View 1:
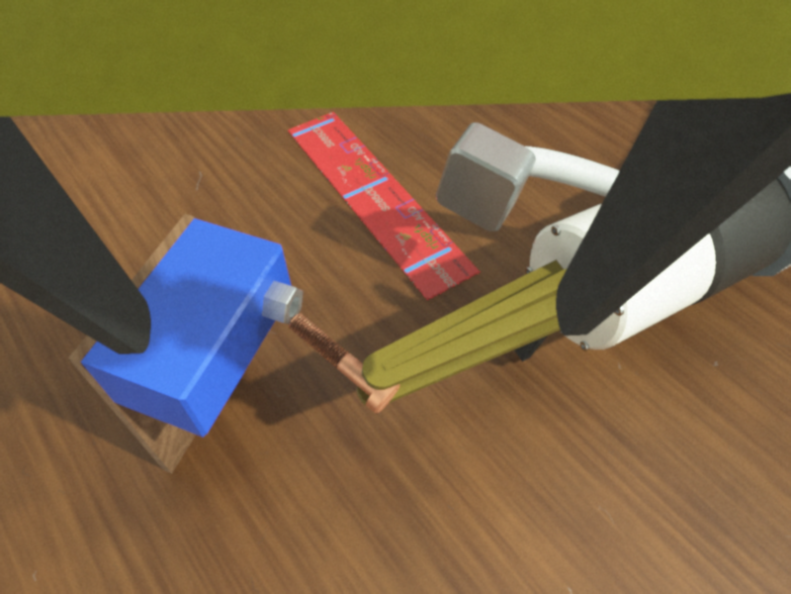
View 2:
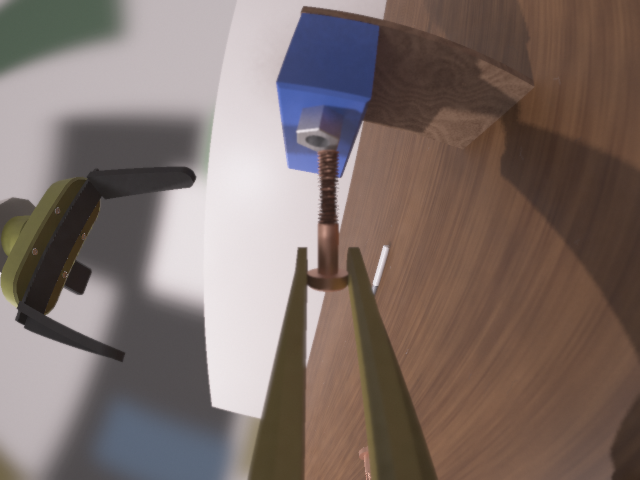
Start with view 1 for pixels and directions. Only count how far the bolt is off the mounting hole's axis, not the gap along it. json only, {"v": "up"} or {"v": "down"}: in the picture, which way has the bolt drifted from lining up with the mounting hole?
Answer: {"v": "down"}
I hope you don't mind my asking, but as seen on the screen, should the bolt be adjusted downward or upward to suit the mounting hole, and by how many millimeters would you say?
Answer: Upward, 5 mm
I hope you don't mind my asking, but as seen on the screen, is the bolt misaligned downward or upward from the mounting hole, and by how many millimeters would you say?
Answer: Downward, 5 mm
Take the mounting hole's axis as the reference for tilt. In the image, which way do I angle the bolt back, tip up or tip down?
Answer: Tip down
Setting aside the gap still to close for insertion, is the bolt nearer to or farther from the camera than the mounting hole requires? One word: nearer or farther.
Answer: farther
